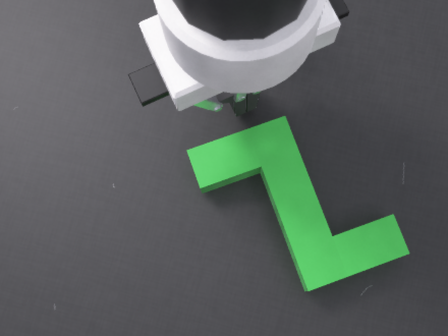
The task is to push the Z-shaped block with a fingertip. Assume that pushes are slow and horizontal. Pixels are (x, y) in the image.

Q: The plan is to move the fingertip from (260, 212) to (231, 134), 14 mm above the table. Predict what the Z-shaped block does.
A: It slides, and turns clockwise by about 15° (seen from above).
